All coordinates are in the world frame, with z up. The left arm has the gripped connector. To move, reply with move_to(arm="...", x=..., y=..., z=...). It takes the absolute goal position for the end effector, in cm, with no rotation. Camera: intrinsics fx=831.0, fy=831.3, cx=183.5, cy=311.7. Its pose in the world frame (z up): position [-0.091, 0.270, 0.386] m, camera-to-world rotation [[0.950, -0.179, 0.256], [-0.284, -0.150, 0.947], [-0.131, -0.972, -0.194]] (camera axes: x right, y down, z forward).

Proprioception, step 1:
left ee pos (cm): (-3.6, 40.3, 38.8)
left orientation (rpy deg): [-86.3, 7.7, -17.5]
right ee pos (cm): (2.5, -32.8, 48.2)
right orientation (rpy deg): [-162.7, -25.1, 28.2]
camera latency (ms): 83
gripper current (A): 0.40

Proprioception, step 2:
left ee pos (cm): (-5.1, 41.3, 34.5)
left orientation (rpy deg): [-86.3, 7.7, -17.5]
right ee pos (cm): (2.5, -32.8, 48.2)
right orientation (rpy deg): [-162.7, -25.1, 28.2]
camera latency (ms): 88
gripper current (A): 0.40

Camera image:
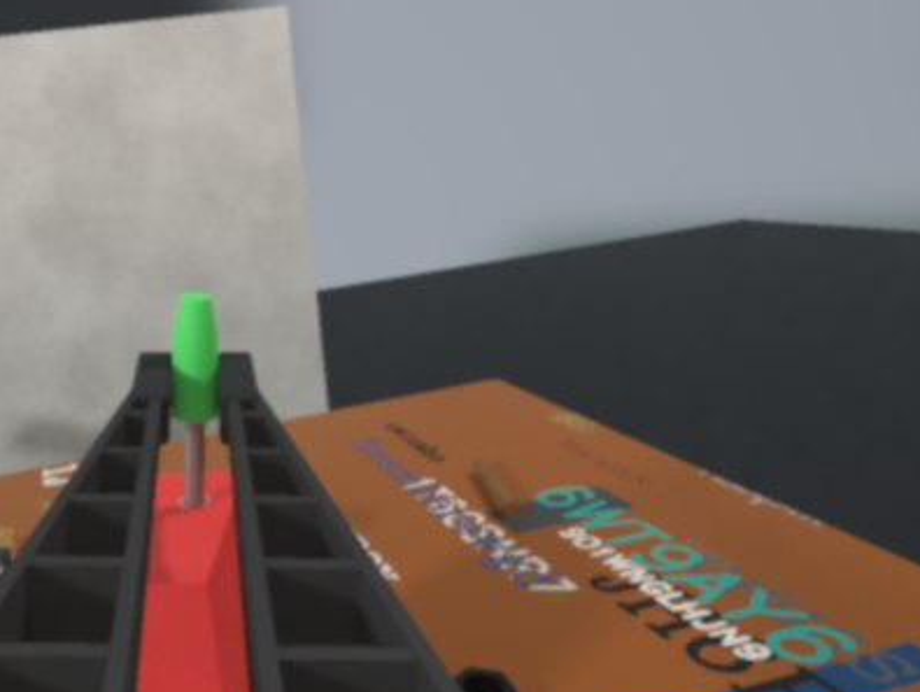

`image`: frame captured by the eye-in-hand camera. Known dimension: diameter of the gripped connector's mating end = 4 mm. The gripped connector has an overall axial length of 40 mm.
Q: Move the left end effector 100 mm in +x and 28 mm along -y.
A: move_to(arm="left", x=4.9, y=38.5, z=34.5)
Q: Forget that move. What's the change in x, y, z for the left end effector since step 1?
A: (-1.5, 1.0, -4.3)
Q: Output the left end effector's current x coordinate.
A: -5.1
